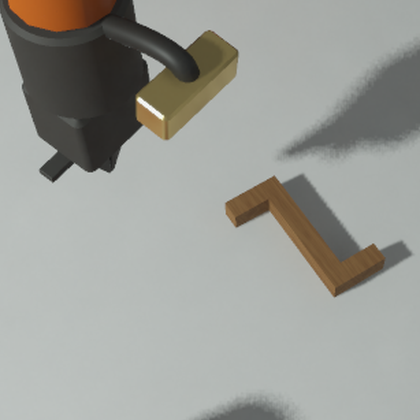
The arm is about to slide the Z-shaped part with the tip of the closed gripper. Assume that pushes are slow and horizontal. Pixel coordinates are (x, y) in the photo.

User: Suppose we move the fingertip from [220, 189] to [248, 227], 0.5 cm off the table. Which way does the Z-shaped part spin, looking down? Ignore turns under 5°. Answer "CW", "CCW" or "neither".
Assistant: CCW
